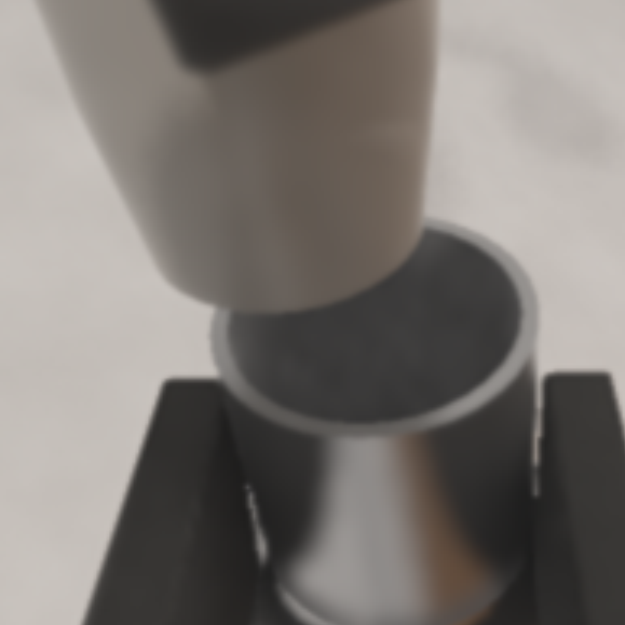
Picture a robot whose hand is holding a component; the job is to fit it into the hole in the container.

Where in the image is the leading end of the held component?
(287, 222)
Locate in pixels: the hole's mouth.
(374, 314)
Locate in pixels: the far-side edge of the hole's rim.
(357, 225)
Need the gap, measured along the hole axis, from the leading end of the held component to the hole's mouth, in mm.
11.2 mm
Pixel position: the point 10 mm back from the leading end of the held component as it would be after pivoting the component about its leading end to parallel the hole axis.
(265, 104)
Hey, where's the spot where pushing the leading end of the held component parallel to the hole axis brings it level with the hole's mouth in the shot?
(307, 332)
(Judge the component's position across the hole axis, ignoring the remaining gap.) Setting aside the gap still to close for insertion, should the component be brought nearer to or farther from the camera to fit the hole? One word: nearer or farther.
farther
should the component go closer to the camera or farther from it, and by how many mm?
farther from the camera, 1.0 mm
